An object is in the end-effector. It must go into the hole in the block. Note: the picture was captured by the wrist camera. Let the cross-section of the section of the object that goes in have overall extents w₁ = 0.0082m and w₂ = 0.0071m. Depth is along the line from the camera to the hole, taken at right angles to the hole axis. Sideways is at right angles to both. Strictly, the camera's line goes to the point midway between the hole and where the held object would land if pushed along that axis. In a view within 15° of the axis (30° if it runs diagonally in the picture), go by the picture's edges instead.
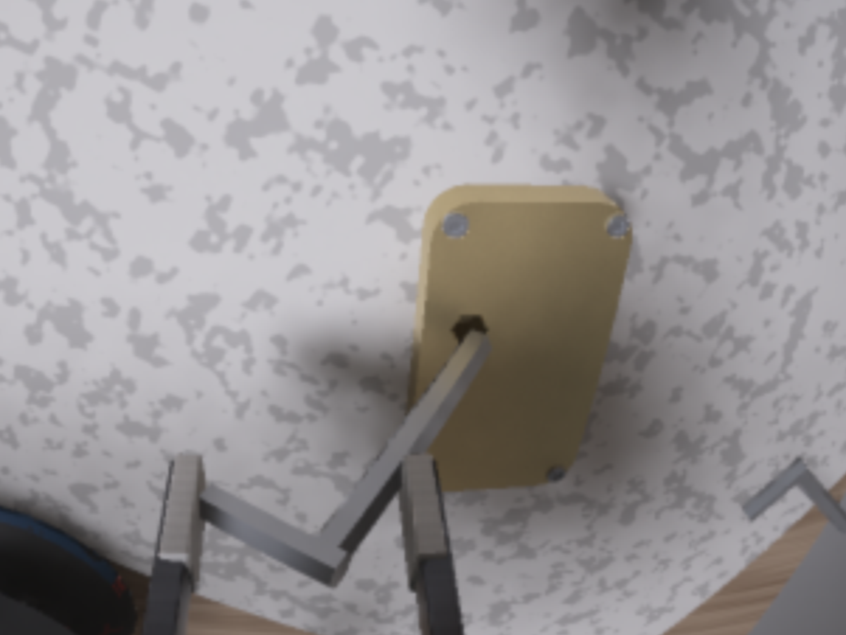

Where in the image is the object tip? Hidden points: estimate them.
(478, 342)
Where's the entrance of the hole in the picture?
(469, 330)
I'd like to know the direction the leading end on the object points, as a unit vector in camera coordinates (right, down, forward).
[0.55, -0.43, 0.72]
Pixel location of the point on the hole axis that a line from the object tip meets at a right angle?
(471, 334)
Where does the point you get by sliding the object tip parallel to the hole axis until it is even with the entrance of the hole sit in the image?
(476, 337)
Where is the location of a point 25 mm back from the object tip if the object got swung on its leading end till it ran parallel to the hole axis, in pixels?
(501, 405)
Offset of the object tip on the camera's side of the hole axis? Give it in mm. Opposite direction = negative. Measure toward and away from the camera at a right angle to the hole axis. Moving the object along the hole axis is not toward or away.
-3.1
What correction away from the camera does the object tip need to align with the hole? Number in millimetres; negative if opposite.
-3.1
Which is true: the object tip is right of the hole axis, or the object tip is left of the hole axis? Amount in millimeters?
1.0 mm right
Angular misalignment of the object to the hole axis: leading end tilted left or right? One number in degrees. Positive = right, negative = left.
32
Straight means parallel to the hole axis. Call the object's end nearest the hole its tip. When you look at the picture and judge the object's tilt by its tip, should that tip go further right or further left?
The tip should go further left.
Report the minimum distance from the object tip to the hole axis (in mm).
3.2
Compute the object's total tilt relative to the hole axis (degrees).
33
